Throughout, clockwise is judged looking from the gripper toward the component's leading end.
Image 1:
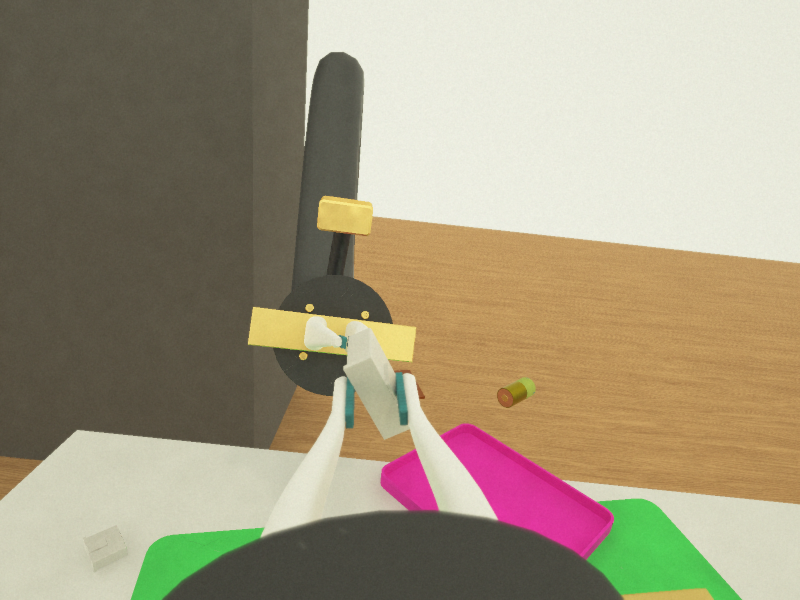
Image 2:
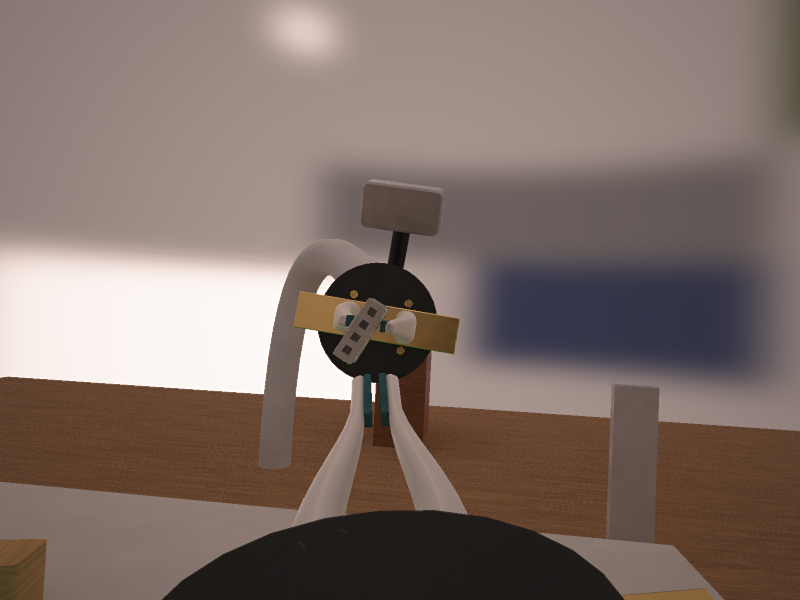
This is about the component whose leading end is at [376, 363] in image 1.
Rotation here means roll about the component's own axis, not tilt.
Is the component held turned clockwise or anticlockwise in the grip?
Anticlockwise

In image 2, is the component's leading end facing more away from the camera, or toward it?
Toward
